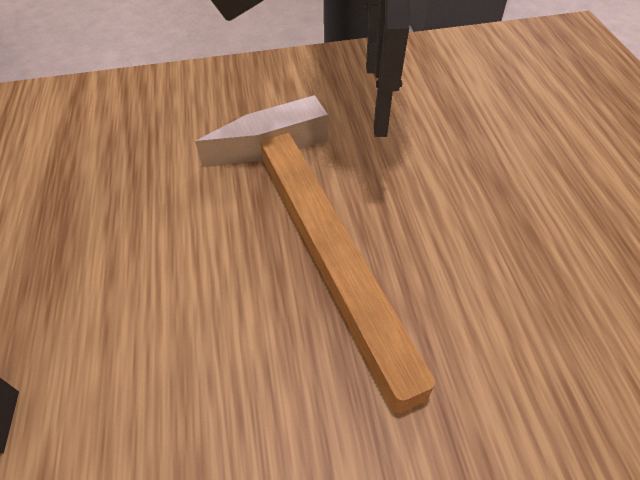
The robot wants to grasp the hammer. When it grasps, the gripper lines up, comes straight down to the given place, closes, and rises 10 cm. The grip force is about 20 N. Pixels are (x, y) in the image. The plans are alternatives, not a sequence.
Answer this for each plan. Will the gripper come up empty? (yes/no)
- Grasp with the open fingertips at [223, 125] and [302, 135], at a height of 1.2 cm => yes
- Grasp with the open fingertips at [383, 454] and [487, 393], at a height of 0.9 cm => yes
